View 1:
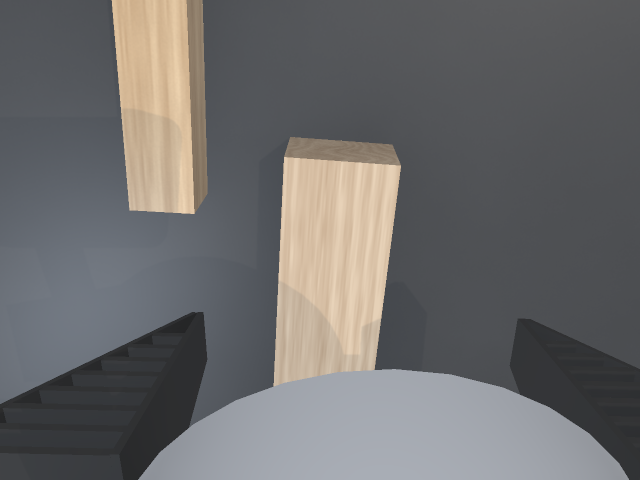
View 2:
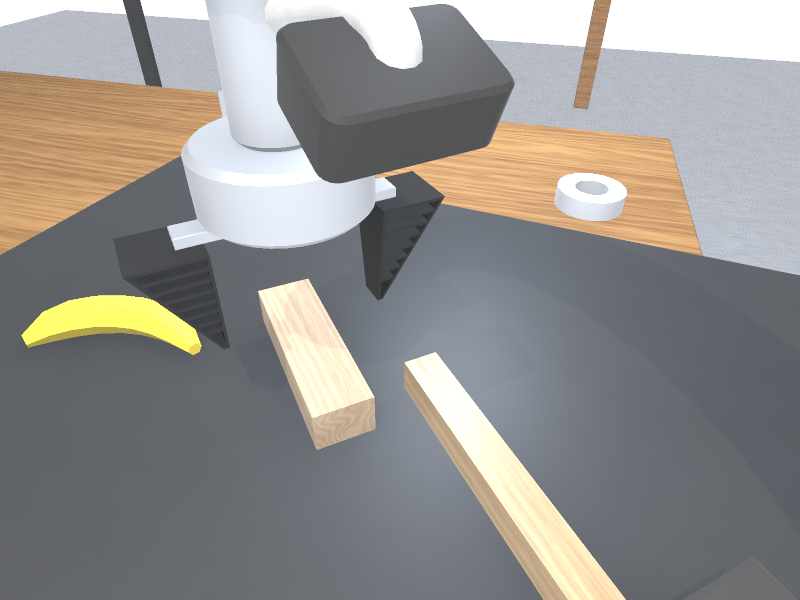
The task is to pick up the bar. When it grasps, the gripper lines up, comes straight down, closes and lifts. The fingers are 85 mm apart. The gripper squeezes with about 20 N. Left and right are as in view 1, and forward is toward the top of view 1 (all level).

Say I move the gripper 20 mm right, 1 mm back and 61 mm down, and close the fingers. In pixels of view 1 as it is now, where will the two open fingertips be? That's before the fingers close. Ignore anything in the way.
(292, 250) and (519, 254)

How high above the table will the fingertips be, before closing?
7 mm

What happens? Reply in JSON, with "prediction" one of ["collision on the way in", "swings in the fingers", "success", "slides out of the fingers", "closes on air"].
{"prediction": "collision on the way in"}

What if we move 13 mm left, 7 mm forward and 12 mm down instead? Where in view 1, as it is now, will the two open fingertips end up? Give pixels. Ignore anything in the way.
(166, 292) and (458, 297)

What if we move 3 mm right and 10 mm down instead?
(221, 318) and (513, 323)

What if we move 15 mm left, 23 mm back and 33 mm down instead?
(188, 341) and (434, 346)

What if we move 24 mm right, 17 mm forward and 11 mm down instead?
(291, 264) and (593, 270)

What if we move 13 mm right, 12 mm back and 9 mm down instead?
(258, 353) and (542, 359)

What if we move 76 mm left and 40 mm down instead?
(10, 269) and (255, 274)

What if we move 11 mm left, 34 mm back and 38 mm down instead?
(203, 359) and (438, 364)
